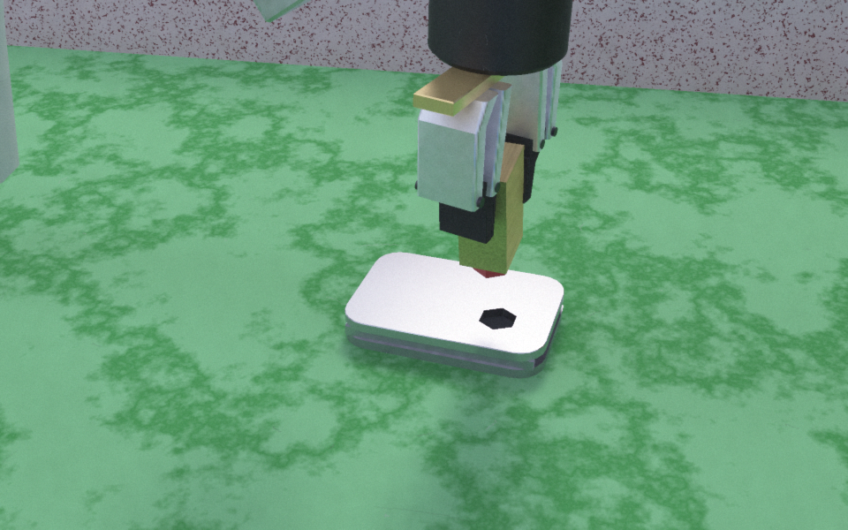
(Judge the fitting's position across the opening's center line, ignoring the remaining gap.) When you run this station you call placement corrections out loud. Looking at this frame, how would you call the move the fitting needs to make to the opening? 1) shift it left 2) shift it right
2
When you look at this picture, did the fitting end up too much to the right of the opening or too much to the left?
left
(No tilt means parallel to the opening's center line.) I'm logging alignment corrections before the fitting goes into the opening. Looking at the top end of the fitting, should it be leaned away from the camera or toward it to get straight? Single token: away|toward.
away
